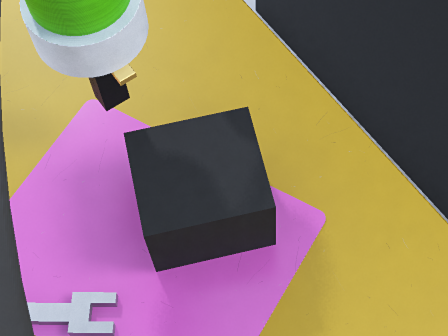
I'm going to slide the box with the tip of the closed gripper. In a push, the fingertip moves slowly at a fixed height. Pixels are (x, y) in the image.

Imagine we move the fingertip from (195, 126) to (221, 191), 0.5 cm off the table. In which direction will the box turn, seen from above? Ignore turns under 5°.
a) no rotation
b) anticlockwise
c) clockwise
c
